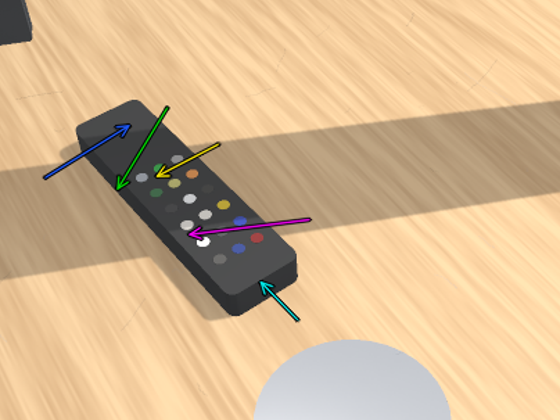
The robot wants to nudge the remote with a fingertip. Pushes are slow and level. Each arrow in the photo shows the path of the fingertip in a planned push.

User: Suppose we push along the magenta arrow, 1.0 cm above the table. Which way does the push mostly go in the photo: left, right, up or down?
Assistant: left

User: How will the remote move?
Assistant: It slides, and turns clockwise by about 25° (seen from above).
